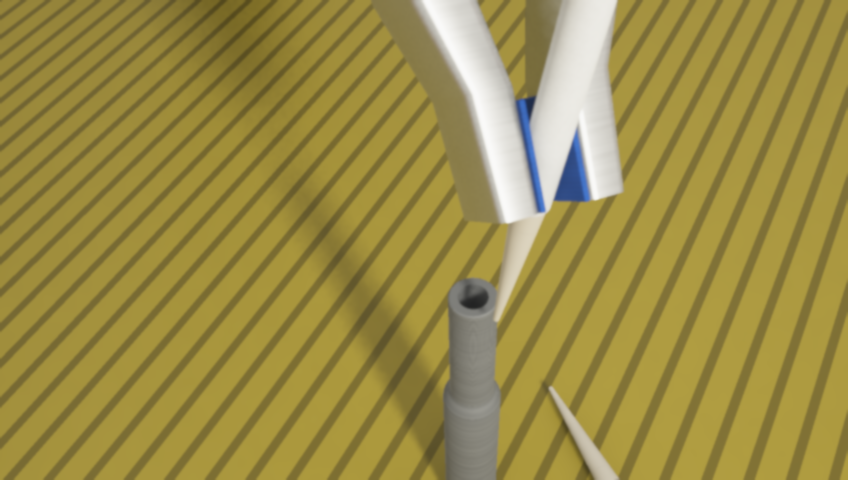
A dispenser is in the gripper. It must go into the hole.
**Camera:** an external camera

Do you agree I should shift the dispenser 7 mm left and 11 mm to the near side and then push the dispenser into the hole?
Not yet. That move goes the wrong way. Swing the dispenser's rear end 8 degrees left, pivoting on its bottom. Shift the dispenser 7 mm left and 11 mm to the far side. Then guide it straight in.
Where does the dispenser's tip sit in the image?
(496, 318)
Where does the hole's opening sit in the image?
(473, 296)
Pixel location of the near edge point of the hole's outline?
(472, 309)
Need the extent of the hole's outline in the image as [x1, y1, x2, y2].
[457, 284, 488, 309]
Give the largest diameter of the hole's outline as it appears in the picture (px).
31 px
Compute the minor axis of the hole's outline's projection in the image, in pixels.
25 px
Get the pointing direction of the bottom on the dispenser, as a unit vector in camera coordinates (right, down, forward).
[-0.11, 0.63, 0.77]
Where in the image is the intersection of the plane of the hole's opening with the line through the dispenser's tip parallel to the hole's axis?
(495, 330)
